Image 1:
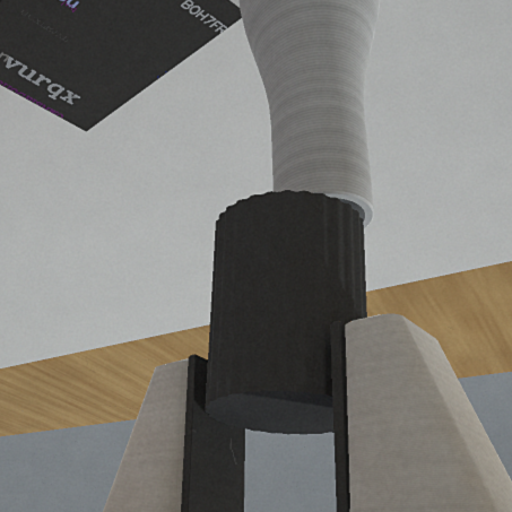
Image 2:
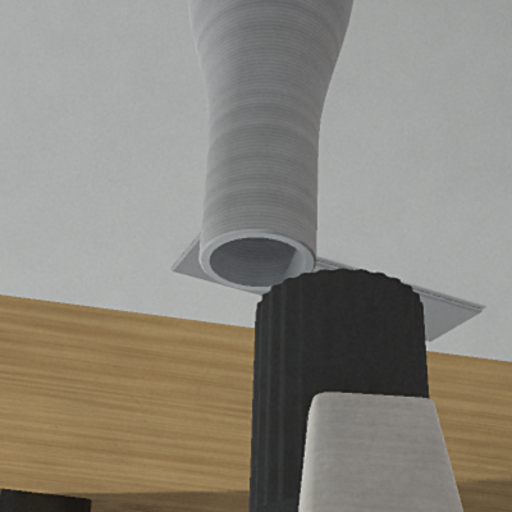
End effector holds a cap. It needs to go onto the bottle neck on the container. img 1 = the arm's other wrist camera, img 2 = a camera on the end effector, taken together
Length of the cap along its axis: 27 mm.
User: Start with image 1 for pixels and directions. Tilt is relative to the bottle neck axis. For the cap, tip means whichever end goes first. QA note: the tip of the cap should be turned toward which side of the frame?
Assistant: Left
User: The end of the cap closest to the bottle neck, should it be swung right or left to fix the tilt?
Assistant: It should be swung left.
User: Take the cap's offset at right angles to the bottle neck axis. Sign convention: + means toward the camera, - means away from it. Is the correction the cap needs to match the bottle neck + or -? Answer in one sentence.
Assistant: The correction is -.
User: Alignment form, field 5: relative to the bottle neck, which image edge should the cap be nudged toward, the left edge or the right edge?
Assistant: Right edge
